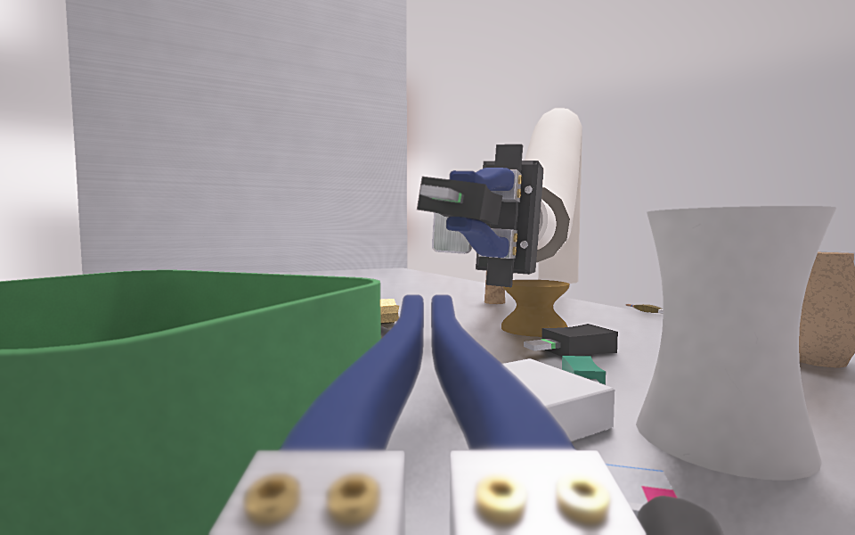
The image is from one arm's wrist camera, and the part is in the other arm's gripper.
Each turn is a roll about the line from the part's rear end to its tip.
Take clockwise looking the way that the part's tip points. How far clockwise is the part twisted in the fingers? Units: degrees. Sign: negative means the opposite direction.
-6
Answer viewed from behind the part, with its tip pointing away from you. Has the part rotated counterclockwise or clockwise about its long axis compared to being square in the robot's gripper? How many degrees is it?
Counterclockwise, 6 degrees
